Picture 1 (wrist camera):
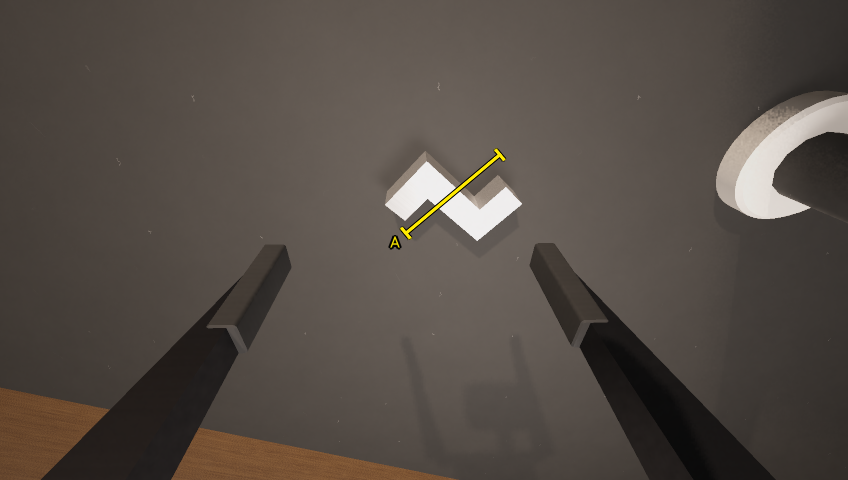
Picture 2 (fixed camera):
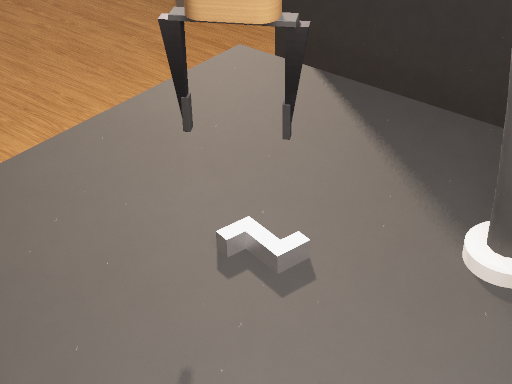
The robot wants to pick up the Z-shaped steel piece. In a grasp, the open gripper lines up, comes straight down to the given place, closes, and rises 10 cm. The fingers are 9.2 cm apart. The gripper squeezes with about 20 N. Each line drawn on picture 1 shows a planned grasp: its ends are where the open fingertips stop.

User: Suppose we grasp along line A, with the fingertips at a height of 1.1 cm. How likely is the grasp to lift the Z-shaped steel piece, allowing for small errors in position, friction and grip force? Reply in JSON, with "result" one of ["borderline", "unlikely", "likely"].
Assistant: {"result": "likely"}

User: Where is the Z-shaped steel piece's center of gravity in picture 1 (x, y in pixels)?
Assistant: [452, 197]
